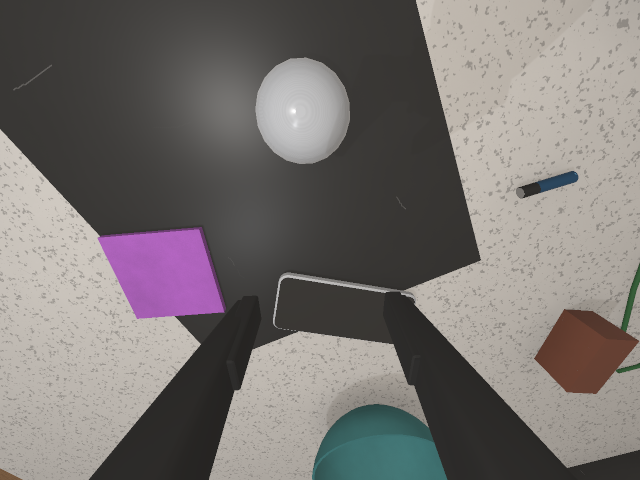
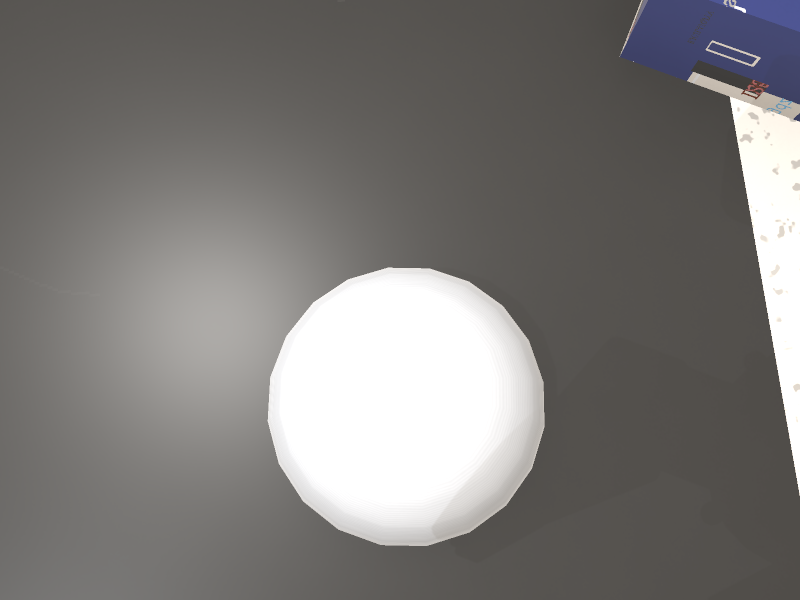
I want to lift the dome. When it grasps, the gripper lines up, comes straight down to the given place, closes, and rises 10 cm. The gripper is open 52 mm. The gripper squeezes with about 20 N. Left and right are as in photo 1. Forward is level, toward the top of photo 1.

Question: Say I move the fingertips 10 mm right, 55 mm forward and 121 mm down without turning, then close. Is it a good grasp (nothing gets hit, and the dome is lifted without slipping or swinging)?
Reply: No
